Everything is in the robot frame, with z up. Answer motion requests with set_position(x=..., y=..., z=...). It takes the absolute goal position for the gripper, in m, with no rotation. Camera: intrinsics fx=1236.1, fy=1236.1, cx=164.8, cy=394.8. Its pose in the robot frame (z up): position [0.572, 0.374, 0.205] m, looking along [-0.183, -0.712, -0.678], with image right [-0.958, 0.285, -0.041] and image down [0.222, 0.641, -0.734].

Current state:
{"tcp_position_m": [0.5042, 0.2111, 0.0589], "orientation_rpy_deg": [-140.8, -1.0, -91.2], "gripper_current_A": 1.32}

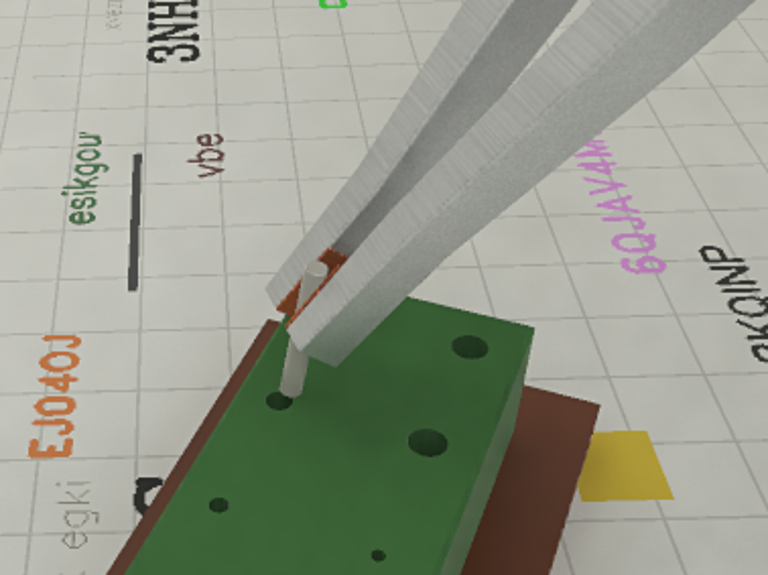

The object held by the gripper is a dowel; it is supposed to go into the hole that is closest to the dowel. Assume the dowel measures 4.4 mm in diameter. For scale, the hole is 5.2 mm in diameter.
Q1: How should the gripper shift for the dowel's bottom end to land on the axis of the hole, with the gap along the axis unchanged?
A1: set_position(x=0.5070, y=0.2124, z=0.0589)
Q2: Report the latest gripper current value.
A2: 1.32 A
